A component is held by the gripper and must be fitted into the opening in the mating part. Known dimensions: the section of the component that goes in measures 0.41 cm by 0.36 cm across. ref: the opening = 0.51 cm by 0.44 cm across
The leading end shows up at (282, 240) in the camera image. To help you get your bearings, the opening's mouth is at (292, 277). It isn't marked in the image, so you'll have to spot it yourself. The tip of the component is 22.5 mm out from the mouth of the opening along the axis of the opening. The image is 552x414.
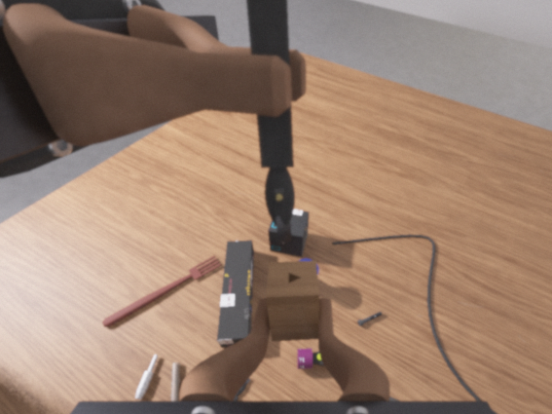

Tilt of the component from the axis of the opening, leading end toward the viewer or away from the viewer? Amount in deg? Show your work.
If it were straight, the component would be seen about 51° from end-on
It's seen about 62° from end-on
Its rear end leans 62 - 51 = 11° away from the viewer, so its leading end points toward the viewer
So: 11° toward
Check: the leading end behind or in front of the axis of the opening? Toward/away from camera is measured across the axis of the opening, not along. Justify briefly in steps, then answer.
Leading end at (282, 240), opening at (292, 277)
Gap along the axis ≈ 22.5 mm
Pushed straight in, it lands at (286, 297)
Its miss has a component of 18.8 px toward the viewer
Scale that way ≈ 2.34 px/mm
Offset = 18.8 / 2.34 = 8.0 mm
So: In front
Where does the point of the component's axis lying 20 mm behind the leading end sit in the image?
(278, 165)
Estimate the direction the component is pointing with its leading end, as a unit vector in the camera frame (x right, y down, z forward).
[0.01, 0.90, 0.43]
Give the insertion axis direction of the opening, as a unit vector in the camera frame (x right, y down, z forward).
[-0.01, 0.80, 0.60]
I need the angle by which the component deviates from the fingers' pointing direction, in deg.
86
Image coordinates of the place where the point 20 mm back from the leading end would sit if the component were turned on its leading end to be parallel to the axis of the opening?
(277, 171)
